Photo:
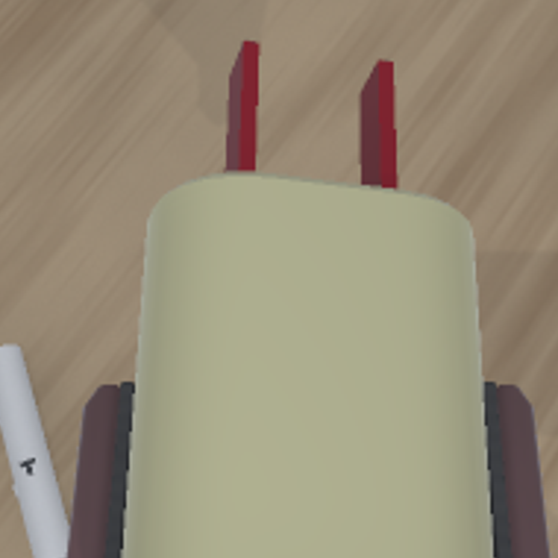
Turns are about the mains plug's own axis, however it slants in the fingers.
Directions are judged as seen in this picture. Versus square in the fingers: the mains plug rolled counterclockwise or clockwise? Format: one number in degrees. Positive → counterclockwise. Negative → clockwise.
-14
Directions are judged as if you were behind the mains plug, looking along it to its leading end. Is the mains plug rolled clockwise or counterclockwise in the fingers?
clockwise
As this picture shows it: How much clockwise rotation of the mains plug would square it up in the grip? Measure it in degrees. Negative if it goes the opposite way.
-14
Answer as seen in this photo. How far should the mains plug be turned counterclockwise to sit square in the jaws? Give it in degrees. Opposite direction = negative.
14
